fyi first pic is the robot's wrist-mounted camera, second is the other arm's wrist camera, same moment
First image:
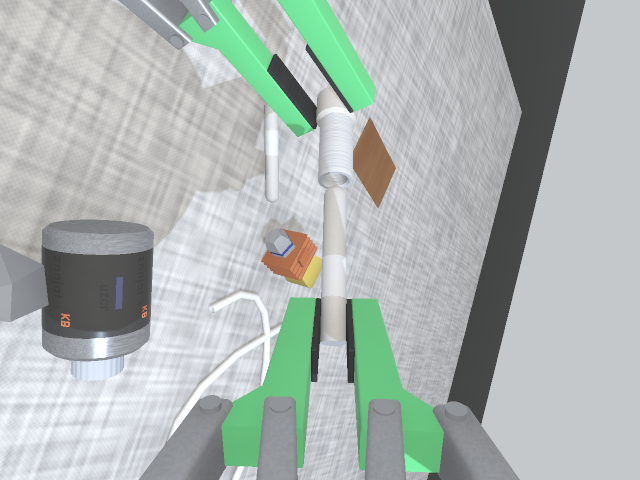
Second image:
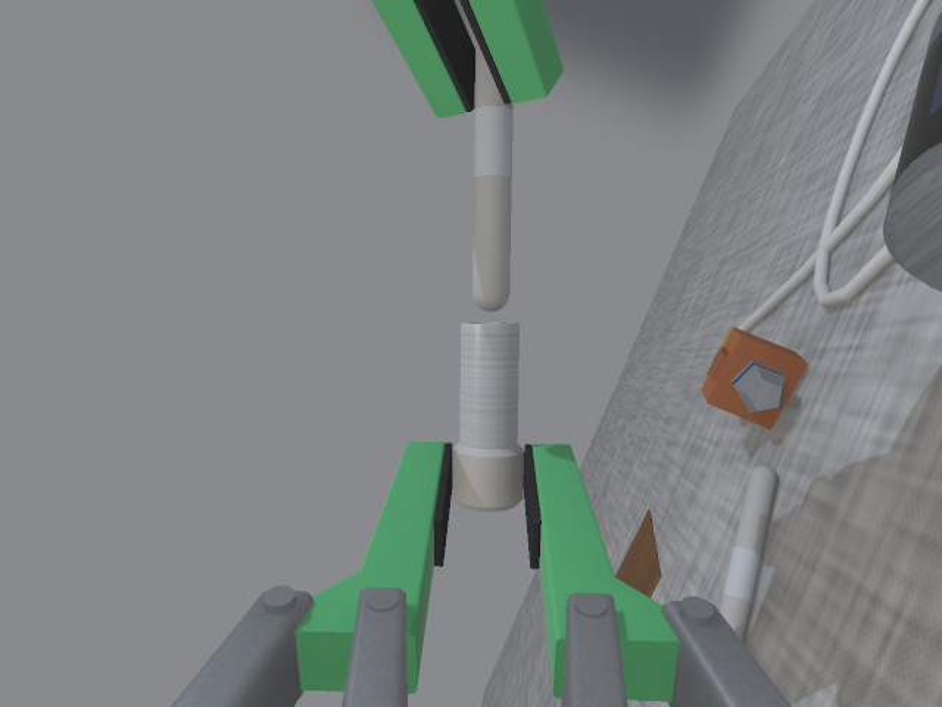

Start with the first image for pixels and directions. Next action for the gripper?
It's lined up and straight, so guide it straight in.
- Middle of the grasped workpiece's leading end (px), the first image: (335, 187)
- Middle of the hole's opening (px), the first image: (335, 181)
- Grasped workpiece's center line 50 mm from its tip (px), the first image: (333, 315)
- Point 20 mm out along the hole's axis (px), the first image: (334, 227)
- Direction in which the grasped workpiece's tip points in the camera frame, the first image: [0.03, -0.91, 0.42]
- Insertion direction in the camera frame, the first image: [0.03, -0.91, 0.42]
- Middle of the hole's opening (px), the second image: (490, 323)
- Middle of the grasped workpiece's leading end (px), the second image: (490, 311)
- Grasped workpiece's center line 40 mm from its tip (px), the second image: (493, 131)
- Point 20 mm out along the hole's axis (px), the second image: (491, 234)
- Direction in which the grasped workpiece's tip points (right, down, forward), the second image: [-0.01, 1.00, 0.07]
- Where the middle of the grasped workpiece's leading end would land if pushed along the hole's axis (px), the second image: (490, 323)
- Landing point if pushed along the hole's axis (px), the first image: (335, 181)

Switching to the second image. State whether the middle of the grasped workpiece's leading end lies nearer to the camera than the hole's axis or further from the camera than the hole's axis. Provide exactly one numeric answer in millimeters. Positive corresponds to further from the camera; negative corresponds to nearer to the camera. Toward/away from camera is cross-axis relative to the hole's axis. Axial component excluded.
0.0

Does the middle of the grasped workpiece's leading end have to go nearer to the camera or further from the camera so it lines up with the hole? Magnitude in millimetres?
0.0 mm
